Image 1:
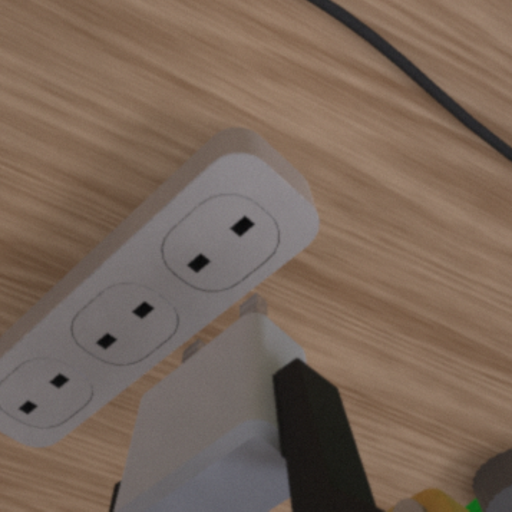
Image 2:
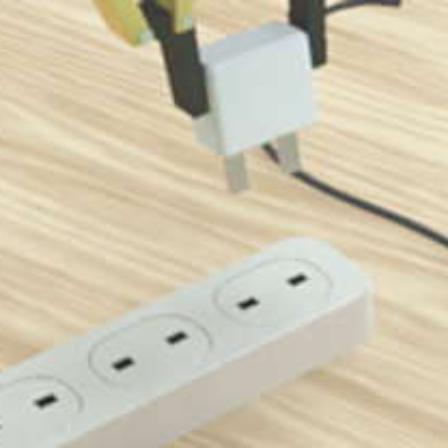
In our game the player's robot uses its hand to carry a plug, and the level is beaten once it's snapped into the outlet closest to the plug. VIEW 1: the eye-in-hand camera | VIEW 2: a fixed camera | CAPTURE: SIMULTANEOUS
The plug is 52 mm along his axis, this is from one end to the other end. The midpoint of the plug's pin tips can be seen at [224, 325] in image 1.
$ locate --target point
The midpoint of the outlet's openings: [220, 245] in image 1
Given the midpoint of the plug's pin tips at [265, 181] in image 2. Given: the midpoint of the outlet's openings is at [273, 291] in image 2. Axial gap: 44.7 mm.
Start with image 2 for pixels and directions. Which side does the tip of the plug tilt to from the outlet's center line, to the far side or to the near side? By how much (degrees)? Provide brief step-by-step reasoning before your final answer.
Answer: If it were straight, the plug would be seen about 57° from end-on
It's seen about 63° from end-on
Its tail end leans 63 - 57 = 6° to the far side, so its tip points to the near side
Final answer: 6° to the near side

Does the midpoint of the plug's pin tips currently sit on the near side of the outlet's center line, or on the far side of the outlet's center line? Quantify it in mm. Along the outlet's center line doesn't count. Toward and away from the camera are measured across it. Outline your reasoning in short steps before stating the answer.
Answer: Image 2: tip at [265, 181], outlet at [273, 291]
Image 1: tip at [224, 325], outlet at [220, 245]
Let g be the gap along the axis, d the offset away from image 2's camera, and s the offset to the right in image 2
s ≈ 2.2 mm
In image 2 it looks 38.6 mm out along the axis: 0.81 g + 0.59 d = 38.6
In image 1 it looks 21.8 mm out along the axis: 0.57 g - 0.79 d - 0.2 s = 21.8
Solving: g = 44.7 mm, d = 4.1 mm
Final answer: 4.1 mm to the far side

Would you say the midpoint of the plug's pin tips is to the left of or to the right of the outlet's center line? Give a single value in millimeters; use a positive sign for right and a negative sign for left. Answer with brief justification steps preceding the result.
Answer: Tip at [265, 181], outlet at [273, 291]
Gap along the axis ≈ 44.7 mm
Pushed straight in, it lands at [278, 284]
Its miss has a component of 6.0 px right
Scale that way ≈ 2.76 px/mm
Offset = 6.0 / 2.76 = 2.2 mm
Final answer: 2.2

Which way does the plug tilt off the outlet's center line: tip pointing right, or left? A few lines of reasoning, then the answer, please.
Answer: Tip at [265, 181]
50 mm back along its center line: [244, 47]
If it were straight, that would be at [249, 53]
The difference has a component of 4.2 px left
At about 3.03 px/mm, that's 4.2 / 3.03 = 1.4 mm
Its tail end leans asin(1.4 / 50) = 2° that way, so its tip points right
Final answer: right
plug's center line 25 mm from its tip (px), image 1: [219, 395]
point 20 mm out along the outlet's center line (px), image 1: [220, 281]
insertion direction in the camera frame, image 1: [0.00, -0.45, 0.89]
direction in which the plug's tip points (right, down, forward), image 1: [0.05, -0.37, 0.93]
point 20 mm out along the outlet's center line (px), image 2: [267, 246]
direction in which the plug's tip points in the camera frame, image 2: [0.03, 0.78, 0.62]
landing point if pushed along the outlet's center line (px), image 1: [223, 233]

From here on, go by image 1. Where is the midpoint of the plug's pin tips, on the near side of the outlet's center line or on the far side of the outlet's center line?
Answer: near side

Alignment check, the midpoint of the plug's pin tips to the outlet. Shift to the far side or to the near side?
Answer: far side
